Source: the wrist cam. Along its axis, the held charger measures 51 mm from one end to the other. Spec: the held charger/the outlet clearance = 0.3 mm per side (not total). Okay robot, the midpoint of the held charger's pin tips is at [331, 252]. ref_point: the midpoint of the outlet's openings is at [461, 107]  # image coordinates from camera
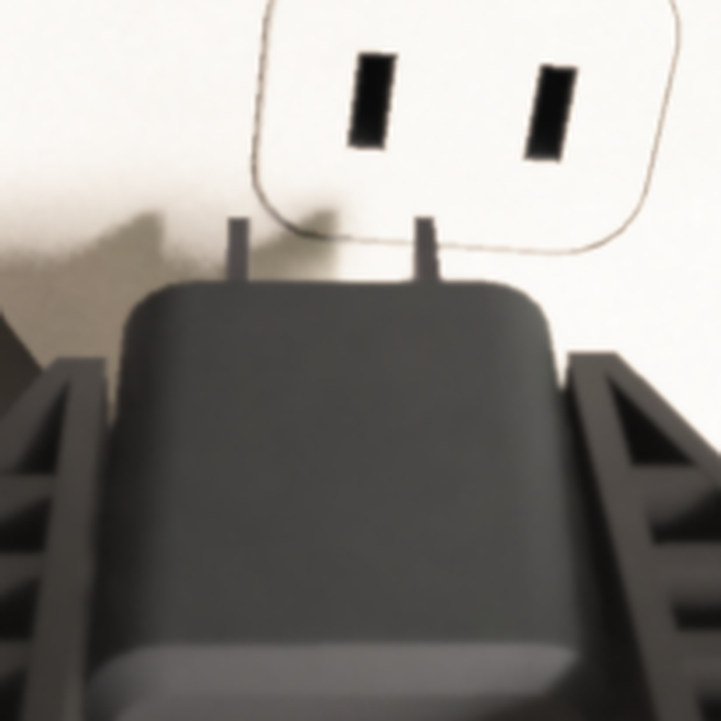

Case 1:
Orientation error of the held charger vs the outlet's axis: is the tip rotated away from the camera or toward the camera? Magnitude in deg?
toward, 1°
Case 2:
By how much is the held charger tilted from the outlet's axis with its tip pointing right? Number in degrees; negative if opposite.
1
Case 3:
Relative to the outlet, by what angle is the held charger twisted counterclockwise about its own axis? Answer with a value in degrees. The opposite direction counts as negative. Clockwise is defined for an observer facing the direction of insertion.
5
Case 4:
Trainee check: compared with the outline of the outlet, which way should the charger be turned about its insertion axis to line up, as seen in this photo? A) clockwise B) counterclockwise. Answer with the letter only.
A
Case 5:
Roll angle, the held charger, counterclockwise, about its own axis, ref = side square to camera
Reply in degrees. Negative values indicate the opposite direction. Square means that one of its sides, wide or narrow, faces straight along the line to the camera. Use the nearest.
-2
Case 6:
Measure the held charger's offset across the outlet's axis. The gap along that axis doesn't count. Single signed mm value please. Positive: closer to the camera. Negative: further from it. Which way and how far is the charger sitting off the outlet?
-5.9
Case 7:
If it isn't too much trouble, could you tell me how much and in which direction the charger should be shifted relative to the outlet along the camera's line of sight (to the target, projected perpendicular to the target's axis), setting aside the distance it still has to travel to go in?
5.9 mm toward the camera
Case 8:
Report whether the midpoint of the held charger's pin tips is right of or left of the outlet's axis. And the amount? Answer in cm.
left, 1.02 cm
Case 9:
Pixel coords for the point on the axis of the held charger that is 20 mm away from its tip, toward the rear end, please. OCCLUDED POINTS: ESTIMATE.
[336, 426]
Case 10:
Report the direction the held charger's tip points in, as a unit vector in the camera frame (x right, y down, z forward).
[0.01, -0.62, 0.78]
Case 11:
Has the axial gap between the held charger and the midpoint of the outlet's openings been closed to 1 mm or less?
no
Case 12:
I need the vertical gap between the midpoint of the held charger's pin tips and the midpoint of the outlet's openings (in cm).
0.75 cm
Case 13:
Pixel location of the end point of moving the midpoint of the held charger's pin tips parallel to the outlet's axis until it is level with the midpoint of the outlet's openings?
[327, 198]
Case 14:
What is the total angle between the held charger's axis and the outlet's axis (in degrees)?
1°
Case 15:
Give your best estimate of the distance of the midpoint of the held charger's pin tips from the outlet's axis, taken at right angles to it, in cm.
1.17 cm
